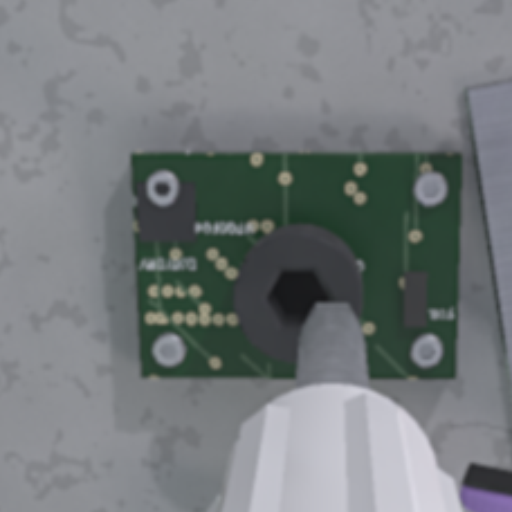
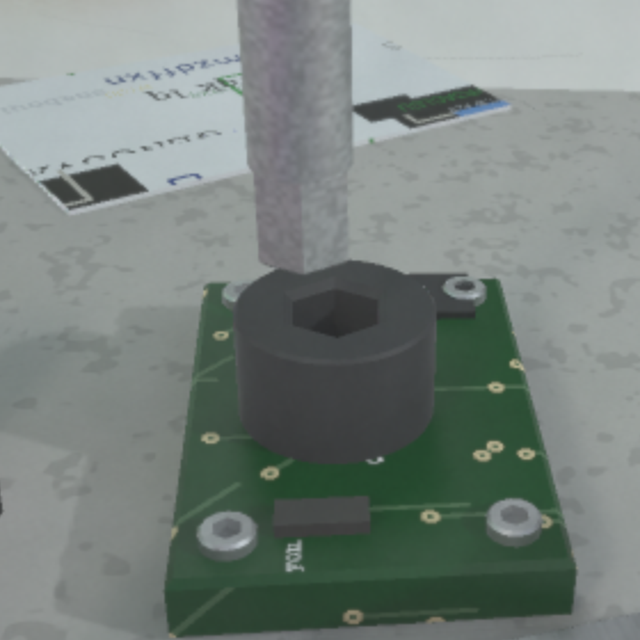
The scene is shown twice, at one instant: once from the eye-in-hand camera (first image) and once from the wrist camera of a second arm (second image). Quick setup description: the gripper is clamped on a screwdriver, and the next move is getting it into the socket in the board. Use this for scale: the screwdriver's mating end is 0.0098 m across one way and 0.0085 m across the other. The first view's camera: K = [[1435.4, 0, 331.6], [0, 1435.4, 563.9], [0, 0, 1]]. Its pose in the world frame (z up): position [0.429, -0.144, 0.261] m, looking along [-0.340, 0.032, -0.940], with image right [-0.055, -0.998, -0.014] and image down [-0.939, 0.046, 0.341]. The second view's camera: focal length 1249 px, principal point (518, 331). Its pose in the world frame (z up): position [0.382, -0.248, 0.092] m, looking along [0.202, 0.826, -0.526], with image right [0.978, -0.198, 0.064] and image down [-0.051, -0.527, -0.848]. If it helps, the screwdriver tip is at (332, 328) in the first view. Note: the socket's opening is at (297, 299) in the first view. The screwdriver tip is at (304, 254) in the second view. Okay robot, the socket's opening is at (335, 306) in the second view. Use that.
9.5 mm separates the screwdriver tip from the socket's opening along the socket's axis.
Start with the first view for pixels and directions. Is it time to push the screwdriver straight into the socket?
Not yet. Move the screwdriver 5.8 mm to the left and 3.1 mm toward the top of the picture. Then push it straight in.
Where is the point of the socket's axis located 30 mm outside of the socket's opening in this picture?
(290, 334)
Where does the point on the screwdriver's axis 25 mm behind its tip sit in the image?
(332, 363)
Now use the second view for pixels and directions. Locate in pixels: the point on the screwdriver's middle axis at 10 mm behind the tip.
(300, 160)
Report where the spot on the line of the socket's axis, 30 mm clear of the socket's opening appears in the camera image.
(331, 31)
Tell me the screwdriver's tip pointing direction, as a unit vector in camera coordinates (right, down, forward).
[-0.06, 0.84, 0.54]
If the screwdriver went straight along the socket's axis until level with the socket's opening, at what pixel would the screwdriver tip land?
(306, 335)
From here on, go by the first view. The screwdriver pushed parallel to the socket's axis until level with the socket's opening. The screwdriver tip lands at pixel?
(332, 318)
